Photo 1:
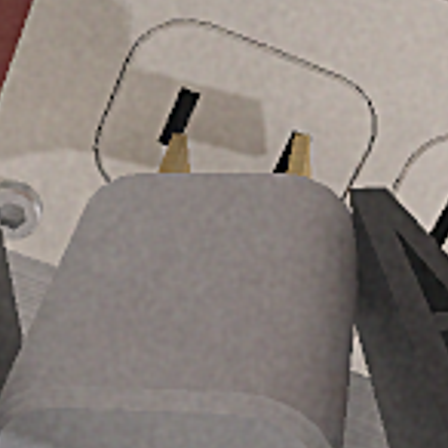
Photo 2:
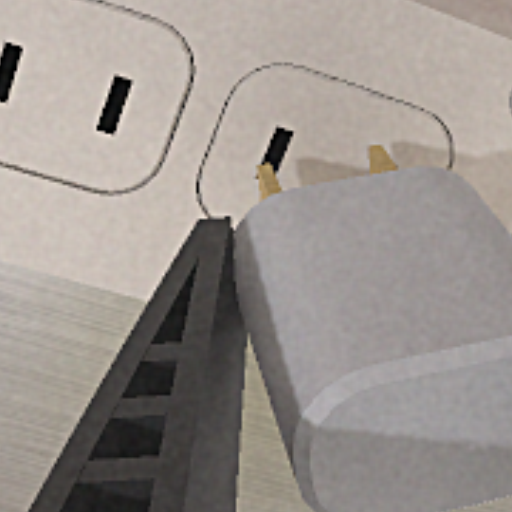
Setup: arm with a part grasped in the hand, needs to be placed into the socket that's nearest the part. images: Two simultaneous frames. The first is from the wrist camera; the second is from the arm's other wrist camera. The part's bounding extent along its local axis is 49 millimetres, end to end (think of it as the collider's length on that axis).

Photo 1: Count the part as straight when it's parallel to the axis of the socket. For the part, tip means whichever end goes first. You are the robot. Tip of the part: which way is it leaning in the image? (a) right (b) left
a

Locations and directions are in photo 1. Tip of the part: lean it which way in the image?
Left

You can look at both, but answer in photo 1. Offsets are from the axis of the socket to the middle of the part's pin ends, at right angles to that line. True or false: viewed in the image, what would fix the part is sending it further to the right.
False

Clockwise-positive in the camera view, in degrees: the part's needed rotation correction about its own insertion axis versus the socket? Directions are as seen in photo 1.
27°

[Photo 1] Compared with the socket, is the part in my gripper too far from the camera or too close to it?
It's too far from the camera.

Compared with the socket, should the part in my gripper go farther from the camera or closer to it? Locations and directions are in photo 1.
It should go closer to the camera.
